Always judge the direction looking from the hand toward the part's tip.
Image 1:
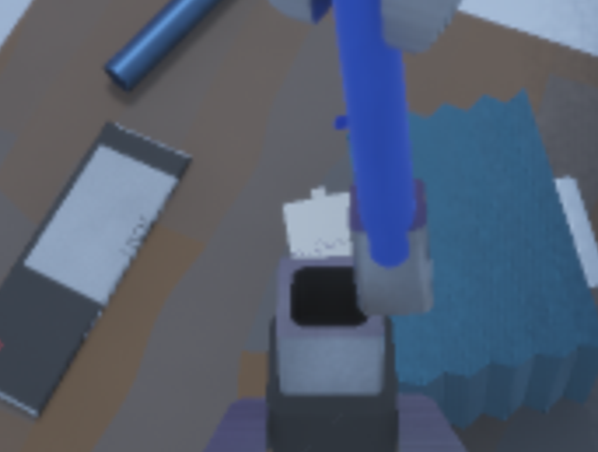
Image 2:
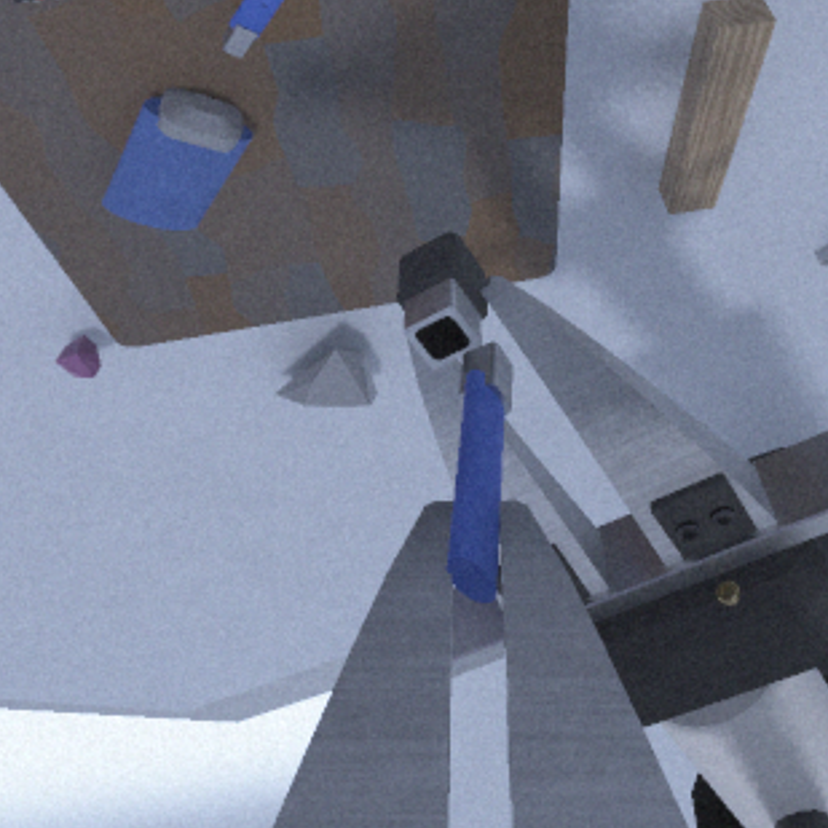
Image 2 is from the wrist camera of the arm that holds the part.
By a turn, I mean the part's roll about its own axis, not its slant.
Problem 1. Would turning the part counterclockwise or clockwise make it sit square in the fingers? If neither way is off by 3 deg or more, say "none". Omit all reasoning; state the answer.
Clockwise

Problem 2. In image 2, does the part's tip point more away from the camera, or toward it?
Away
